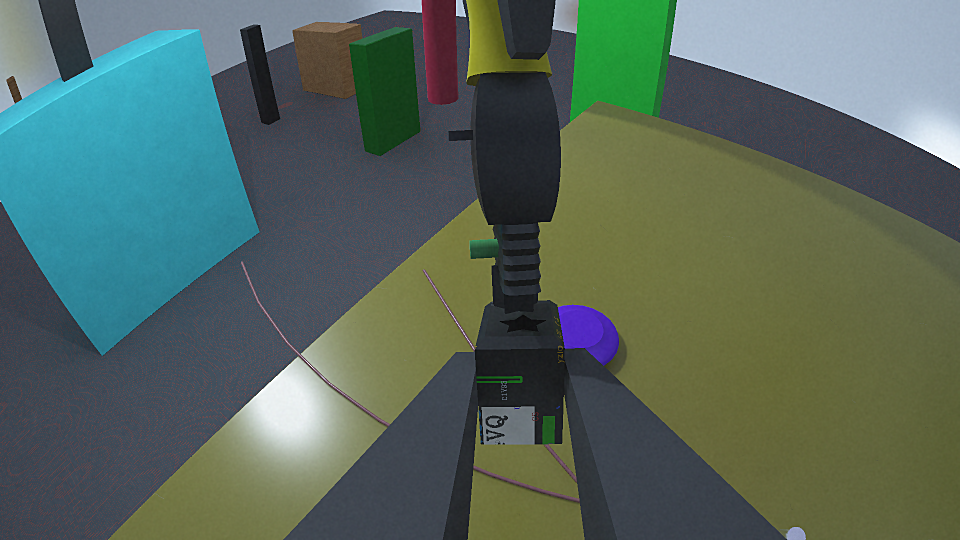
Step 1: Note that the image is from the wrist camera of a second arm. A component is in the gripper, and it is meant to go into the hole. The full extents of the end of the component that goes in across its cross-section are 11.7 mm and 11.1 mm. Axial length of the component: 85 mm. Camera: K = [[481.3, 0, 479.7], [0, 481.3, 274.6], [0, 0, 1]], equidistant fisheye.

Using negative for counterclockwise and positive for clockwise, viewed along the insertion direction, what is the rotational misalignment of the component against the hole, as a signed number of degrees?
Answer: -9°
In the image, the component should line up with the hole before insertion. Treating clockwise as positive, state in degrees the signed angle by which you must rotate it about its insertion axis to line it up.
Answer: +9°
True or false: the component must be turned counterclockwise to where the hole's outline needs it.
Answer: False
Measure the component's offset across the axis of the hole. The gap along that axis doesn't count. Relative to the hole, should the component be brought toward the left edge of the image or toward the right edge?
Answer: It should be brought toward the right edge.
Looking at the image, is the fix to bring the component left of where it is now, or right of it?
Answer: The fix is to bring it right.
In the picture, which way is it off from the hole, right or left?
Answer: left
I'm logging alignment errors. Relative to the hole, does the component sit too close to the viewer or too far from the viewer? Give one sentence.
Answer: It sits too far from the viewer.
